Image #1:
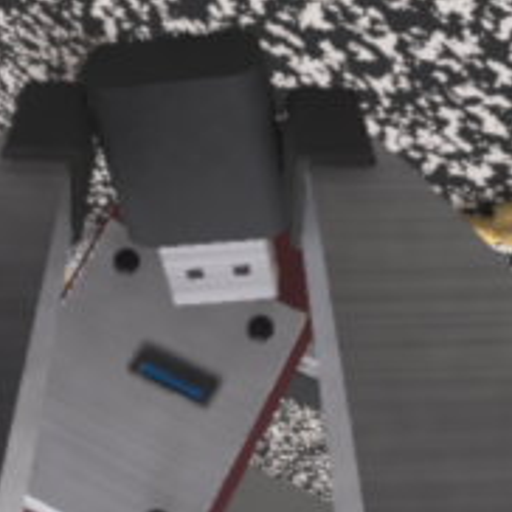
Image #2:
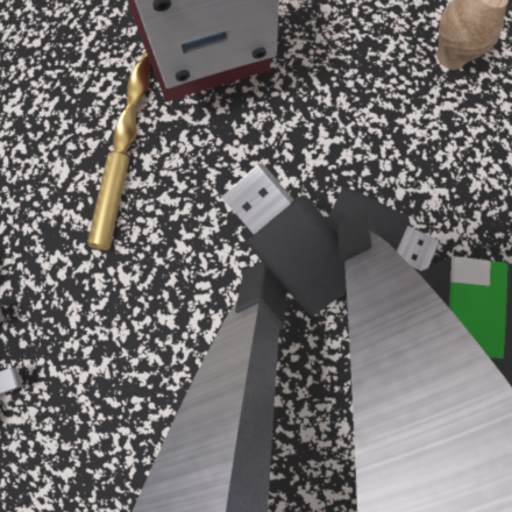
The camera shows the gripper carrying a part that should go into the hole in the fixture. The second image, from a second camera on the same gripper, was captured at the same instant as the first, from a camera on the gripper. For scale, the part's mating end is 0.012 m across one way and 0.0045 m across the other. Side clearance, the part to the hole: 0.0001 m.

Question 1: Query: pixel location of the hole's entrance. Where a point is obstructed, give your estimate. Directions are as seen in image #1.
(175, 374)
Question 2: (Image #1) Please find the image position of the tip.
(226, 287)
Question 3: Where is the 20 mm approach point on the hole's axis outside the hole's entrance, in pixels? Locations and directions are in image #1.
(187, 340)
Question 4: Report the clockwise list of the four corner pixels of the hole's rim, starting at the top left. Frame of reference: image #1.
(145, 342), (220, 379), (205, 407), (130, 369)
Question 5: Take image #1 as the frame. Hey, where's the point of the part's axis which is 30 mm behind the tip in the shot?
(181, 103)
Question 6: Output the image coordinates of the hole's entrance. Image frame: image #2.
(205, 42)
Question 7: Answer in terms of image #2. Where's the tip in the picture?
(241, 179)
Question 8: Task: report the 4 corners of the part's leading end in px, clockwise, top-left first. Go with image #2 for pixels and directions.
(221, 197), (257, 164), (262, 162), (226, 194)
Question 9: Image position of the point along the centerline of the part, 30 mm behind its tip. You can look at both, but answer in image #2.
(323, 274)
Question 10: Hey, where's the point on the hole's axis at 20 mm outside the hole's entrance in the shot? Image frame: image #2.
(226, 105)
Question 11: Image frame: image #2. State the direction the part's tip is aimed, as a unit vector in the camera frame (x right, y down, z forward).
[-0.64, -0.75, -0.17]
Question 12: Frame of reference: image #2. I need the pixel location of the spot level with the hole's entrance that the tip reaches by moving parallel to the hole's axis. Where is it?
(199, 50)
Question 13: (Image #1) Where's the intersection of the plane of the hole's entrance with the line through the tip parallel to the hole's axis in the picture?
(196, 364)
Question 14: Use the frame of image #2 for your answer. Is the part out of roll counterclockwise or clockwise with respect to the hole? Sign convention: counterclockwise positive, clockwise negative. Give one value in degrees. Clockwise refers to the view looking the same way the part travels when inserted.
25
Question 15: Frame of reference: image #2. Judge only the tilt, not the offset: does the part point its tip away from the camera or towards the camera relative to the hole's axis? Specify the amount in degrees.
towards, 14°
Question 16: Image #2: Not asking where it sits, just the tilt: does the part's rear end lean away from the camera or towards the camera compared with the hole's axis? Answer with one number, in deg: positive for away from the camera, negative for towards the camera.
14
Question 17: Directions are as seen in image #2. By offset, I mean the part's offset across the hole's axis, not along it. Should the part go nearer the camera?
Yes
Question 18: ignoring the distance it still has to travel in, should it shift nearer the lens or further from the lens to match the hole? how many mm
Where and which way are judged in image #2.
nearer the lens, 3 mm
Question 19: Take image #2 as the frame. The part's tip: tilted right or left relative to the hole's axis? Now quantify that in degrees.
left, 22°
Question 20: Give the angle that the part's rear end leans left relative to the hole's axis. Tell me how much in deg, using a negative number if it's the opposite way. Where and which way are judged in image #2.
-22
